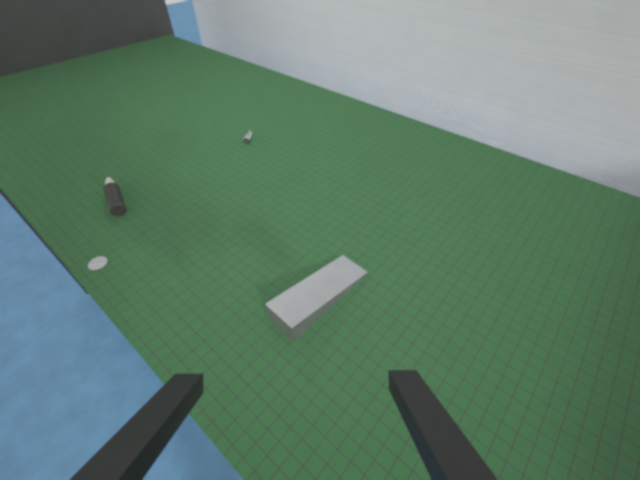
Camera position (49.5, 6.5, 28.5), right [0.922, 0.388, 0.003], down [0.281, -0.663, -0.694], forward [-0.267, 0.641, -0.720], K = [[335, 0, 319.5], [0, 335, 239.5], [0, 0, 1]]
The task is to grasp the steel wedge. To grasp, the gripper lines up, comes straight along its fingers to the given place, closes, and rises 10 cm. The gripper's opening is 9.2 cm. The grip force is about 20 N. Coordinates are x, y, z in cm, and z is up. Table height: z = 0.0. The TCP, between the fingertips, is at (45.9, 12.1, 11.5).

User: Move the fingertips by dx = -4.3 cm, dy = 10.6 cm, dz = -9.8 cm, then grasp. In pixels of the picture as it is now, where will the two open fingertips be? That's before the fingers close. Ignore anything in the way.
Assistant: (260, 299) and (357, 298)

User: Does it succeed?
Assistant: No
